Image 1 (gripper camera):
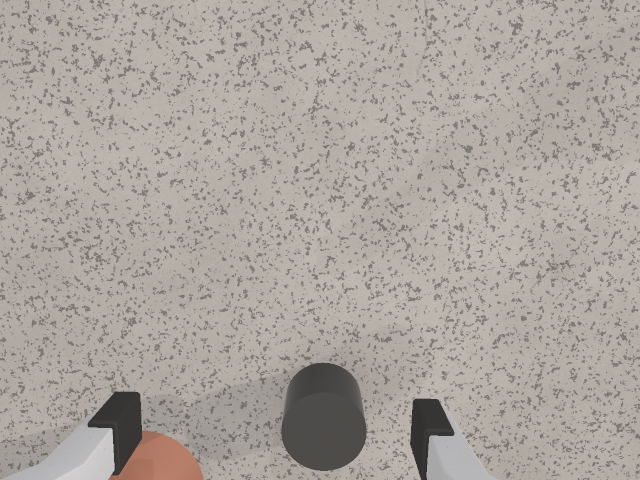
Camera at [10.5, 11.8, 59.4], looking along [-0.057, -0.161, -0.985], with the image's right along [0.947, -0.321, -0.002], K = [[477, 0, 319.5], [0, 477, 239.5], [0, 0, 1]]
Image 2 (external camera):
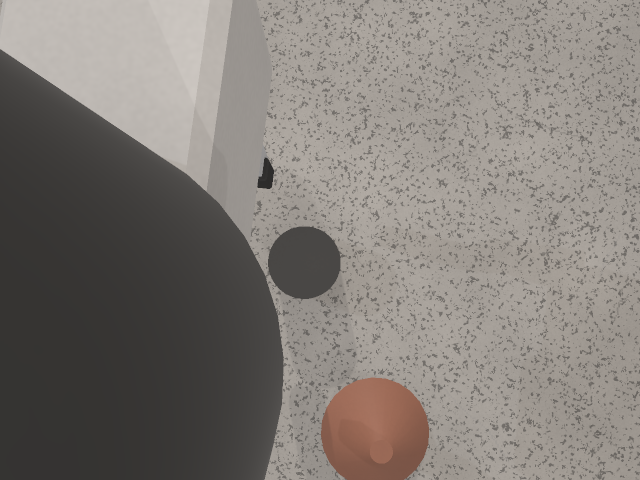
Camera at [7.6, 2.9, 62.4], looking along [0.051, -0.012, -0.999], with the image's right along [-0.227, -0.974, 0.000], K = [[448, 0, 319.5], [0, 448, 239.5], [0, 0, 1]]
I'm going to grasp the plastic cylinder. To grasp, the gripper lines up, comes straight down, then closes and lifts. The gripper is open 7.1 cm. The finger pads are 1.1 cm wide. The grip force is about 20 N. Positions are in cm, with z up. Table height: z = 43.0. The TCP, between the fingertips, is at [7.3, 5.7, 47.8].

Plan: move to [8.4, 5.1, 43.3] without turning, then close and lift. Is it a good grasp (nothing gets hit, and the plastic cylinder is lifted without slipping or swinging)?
No.
